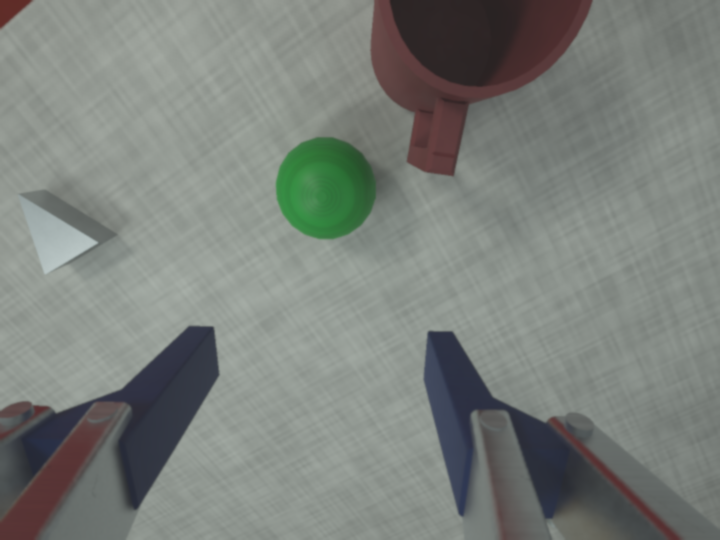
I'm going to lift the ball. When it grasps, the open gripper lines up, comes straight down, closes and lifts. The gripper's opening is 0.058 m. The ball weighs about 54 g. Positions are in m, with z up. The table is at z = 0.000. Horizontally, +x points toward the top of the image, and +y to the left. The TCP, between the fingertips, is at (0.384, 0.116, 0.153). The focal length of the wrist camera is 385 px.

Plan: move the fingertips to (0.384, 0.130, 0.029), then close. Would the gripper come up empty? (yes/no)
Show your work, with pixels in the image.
Open fingertips: (269, 240) and (369, 242)
Their height above the table: 0.029 m
Way in: clear.
The fingers overlap it by 0.016 m from their tips.
They meet a corner or a slope.
That's too steep for friction to hold.
Answer: yes

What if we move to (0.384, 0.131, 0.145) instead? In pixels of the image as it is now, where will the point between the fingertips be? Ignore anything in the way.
(273, 339)

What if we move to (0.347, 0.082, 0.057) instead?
(403, 321)

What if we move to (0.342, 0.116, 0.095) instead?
(336, 368)

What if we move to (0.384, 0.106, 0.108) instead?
(358, 293)
